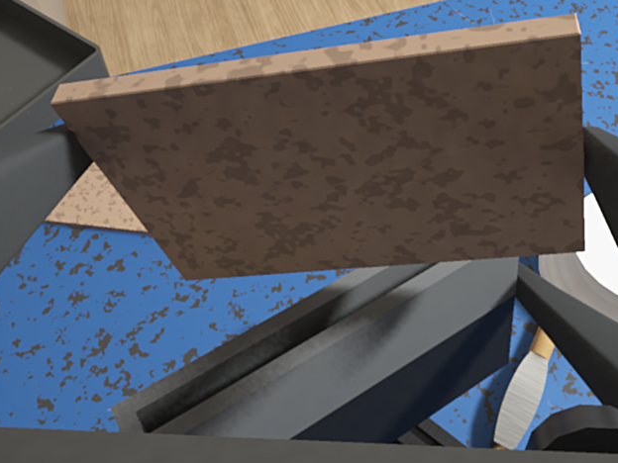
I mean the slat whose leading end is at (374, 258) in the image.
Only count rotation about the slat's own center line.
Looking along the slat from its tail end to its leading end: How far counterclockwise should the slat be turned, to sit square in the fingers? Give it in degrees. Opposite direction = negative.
0

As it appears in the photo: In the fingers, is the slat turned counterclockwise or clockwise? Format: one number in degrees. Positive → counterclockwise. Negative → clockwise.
0
